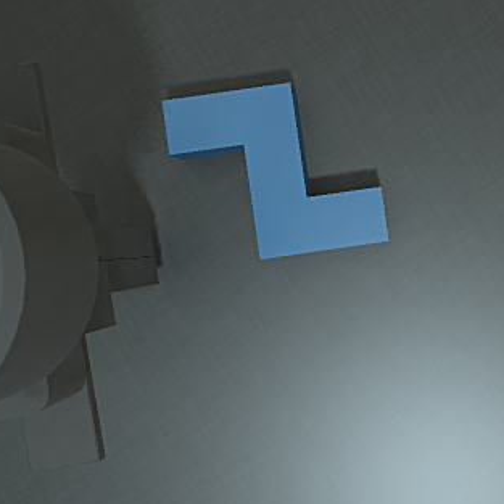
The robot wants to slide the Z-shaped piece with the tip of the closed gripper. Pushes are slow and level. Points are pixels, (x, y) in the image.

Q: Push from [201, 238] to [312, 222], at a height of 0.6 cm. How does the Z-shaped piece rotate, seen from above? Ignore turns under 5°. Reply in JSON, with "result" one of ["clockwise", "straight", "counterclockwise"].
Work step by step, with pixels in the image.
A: In the image, it goes mostly right.
The center of mass is at [278, 173].
The push's line passes below the center of mass.
Pushing right, below the center of mass, turns it counterclockwise.
Answer: {"result": "counterclockwise"}
